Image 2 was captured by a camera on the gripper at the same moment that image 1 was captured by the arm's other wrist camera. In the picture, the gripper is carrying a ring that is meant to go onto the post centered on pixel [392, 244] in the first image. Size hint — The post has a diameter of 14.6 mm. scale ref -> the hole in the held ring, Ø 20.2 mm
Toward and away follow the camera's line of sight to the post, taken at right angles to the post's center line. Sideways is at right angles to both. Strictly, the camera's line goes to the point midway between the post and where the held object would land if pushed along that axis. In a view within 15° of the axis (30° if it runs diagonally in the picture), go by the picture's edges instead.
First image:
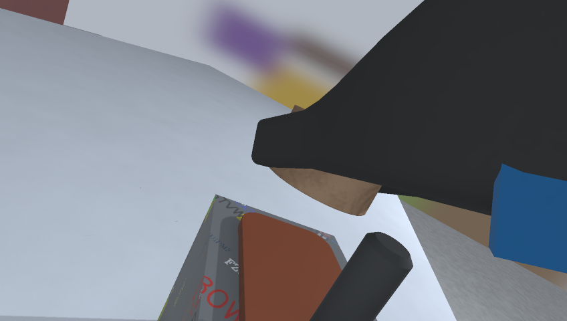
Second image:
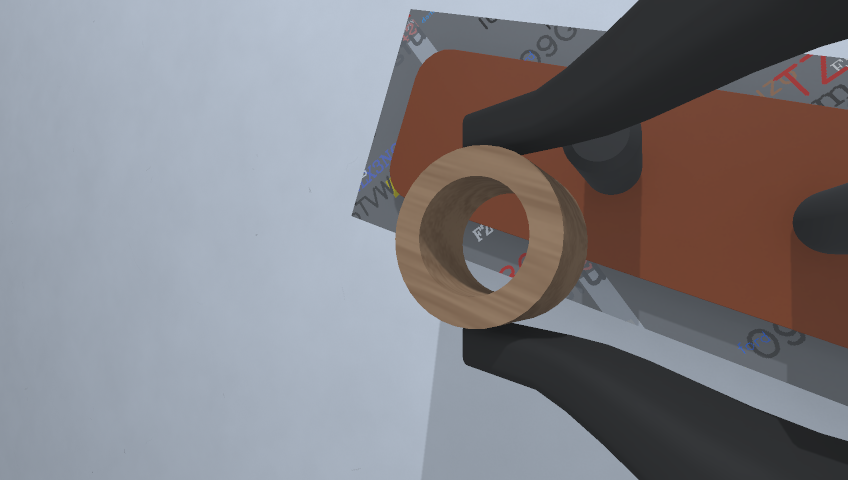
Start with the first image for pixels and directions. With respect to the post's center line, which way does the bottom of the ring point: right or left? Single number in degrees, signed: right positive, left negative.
2
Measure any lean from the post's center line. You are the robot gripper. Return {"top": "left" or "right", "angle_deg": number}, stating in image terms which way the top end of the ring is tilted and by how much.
{"top": "left", "angle_deg": 2}
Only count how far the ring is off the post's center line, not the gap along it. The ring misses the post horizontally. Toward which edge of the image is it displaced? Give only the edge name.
left
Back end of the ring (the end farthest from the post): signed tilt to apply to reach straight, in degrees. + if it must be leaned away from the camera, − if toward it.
-6°
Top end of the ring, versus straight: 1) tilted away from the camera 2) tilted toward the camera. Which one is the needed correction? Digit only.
2
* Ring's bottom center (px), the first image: (315, 185)
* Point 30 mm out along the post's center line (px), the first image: (457, 151)
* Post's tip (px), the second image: (599, 134)
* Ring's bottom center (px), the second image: (508, 243)
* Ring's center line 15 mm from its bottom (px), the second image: (476, 236)
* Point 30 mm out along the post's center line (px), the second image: (578, 80)
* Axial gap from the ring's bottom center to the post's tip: 4.5 mm
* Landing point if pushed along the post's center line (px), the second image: (513, 243)
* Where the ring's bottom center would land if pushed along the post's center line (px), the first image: (307, 199)
